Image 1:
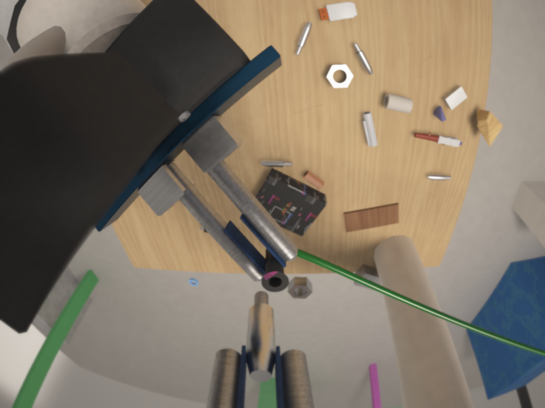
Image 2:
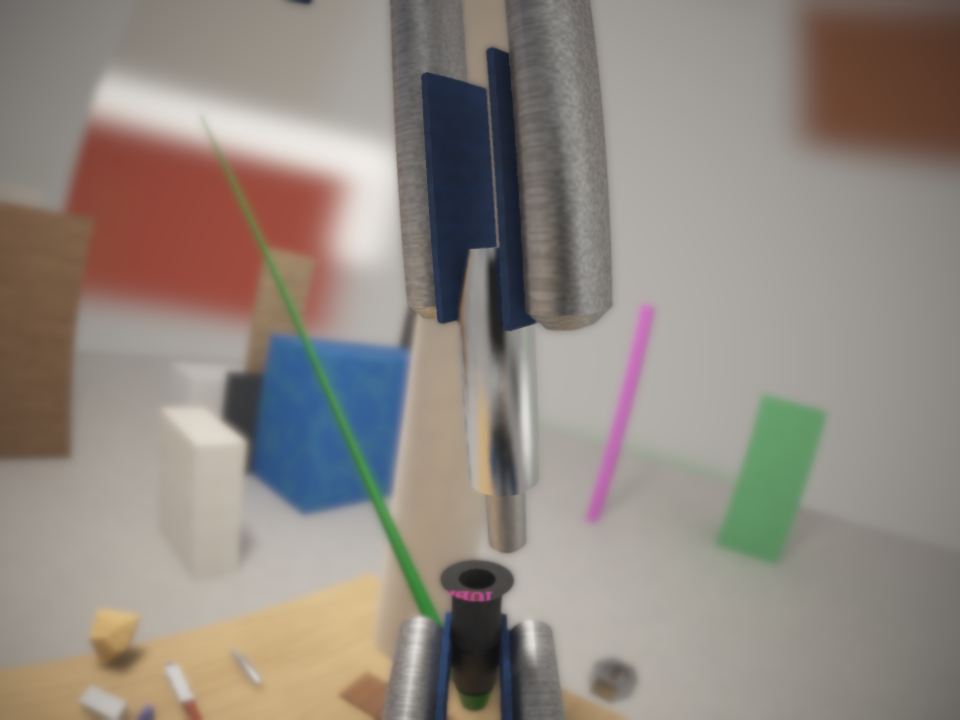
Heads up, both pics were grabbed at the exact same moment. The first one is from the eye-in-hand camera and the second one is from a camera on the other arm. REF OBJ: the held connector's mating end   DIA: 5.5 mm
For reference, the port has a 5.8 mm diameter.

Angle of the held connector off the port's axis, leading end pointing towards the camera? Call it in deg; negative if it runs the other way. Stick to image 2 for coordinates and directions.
-6
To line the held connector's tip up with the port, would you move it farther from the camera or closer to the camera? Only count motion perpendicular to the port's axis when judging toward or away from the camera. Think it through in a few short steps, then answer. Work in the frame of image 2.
Image 2: leading end at (507, 545), port at (477, 578)
Image 1: leading end at (261, 295), port at (275, 282)
Let g be the gap along the axis, d the offset away from image 2's camera, and s the offset to the right in image 2
s ≈ 4.3 mm
In image 2 it looks 4.8 mm out along the axis: 0.82 g + 0.57 d - 0.02 s = 4.8
In image 1 it looks -5.7 mm across the axis (right is positive): 0.57 d - 0.82 s = -5.7
Solving: g = 8.6 mm, d = -3.8 mm
Answer: Farther
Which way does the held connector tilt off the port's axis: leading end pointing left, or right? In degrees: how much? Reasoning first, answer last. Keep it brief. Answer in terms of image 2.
Leading end at (507, 545)
30 mm back along its center line: (497, 334)
If it were straight, that would be at (516, 330)
The difference has a component of 19.9 px left
At about 8.31 px/mm, that's 19.9 / 8.31 = 2.4 mm
Its tail end leans asin(2.4 / 30) = 5° that way, so its leading end points right
Answer: Right, 5°
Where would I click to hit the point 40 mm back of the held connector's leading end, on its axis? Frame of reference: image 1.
(260, 375)
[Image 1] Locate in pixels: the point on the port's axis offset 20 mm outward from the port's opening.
(276, 316)
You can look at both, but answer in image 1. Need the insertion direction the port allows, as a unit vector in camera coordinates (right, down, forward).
[-0.02, -0.41, 0.91]
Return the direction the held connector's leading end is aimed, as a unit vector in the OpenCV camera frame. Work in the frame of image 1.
[-0.03, -0.29, 0.96]
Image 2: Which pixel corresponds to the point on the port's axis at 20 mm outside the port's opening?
(480, 460)
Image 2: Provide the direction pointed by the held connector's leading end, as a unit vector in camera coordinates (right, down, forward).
[0.06, 0.97, 0.25]
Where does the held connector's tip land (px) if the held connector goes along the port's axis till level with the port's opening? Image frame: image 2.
(505, 594)
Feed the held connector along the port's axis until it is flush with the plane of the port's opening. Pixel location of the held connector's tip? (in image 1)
(261, 281)
